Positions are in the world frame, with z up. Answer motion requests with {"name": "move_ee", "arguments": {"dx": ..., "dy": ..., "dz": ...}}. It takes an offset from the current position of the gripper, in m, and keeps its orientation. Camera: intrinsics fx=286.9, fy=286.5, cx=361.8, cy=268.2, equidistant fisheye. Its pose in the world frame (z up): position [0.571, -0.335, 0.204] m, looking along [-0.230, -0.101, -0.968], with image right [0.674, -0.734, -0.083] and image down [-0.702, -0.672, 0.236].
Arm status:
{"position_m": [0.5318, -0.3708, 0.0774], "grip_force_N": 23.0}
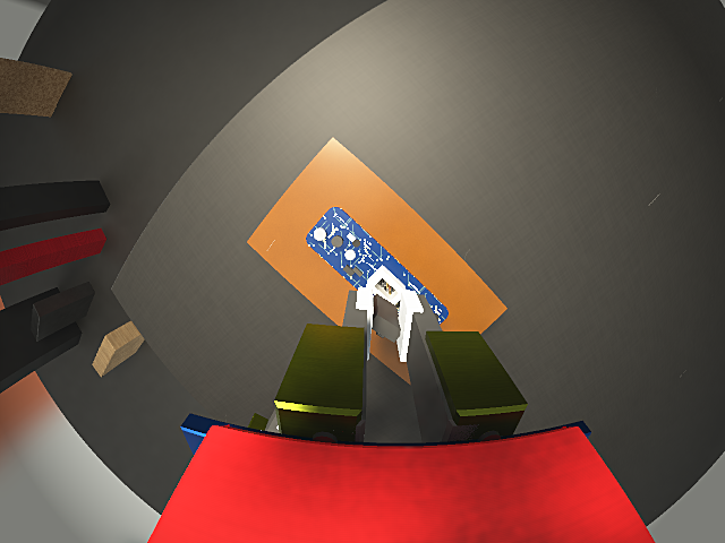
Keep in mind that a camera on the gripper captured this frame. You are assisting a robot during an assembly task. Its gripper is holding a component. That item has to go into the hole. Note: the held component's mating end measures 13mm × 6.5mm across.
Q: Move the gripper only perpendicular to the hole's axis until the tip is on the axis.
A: {"name": "move_ee", "arguments": {"dx": 0.0020, "dy": -0.0006, "dz": 0.0000}}

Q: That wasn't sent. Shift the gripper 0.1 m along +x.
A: {"name": "move_ee", "arguments": {"dx": 0.1000, "dy": 0.0000, "dz": 0.0000}}
